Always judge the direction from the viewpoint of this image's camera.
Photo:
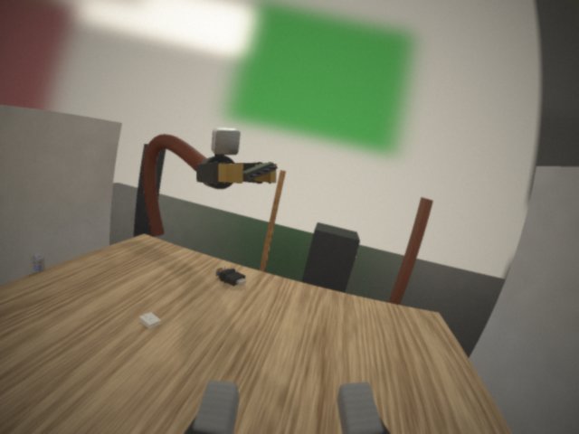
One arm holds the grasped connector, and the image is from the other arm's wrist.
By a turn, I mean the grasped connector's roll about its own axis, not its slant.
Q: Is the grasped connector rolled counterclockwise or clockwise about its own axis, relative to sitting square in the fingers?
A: counterclockwise
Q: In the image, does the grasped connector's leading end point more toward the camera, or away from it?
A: toward
